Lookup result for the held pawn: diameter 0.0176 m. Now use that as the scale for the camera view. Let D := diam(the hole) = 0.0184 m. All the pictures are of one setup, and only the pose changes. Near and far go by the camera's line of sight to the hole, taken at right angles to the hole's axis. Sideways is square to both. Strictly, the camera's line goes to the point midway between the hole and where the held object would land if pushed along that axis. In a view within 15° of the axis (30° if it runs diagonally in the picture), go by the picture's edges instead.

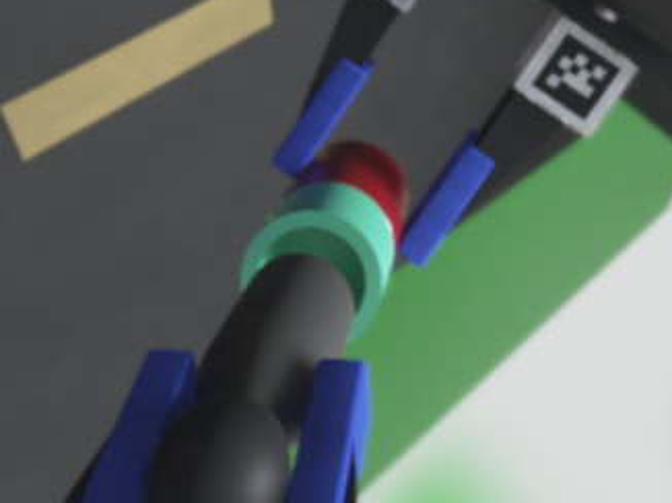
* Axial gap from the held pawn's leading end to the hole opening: 8.1 mm

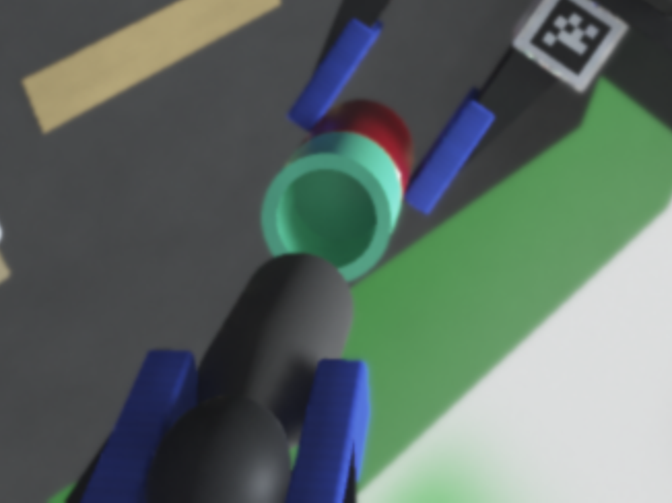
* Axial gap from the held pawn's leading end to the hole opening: 20.1 mm
